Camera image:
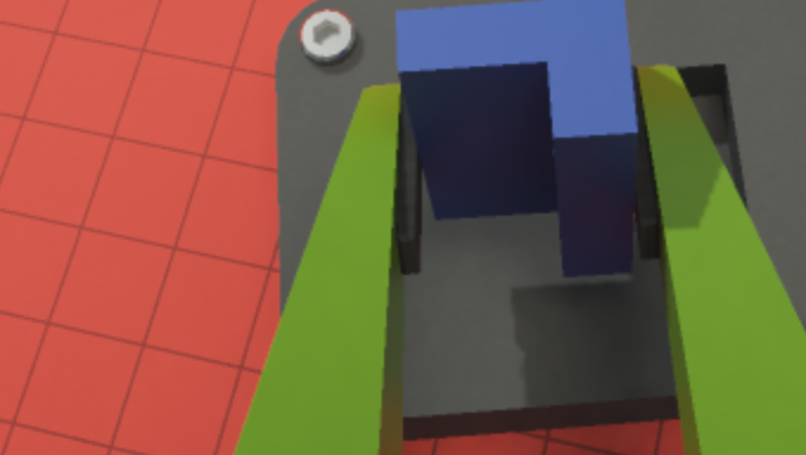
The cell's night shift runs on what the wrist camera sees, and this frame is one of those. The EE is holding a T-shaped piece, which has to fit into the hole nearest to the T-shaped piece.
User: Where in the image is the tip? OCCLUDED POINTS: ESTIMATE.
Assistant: (528, 187)

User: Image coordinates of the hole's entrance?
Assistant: (643, 158)

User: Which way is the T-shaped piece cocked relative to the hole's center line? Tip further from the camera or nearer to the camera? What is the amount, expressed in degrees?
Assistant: 0.0°

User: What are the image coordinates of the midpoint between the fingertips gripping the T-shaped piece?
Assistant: (519, 90)

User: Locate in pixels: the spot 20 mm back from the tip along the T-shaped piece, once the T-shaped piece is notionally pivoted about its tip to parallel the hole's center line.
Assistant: (518, 99)

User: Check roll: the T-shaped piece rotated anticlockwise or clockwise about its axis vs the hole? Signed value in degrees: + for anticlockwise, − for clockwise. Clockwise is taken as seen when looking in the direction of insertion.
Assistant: -1.3

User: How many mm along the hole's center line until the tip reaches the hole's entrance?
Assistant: 11 mm

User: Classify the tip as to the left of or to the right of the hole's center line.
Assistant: Left

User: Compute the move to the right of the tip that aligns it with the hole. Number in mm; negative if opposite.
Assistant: 11

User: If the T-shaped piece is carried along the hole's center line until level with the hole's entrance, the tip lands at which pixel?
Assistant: (532, 228)

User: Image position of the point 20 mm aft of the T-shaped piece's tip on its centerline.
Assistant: (518, 99)

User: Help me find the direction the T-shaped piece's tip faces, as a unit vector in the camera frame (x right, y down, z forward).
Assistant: [0.09, 0.47, 0.88]

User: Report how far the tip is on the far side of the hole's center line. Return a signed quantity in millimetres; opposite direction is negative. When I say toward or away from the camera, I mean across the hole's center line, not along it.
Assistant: -7

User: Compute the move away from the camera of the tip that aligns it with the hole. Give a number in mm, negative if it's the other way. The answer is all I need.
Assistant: 7

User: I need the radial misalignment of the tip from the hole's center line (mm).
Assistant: 13
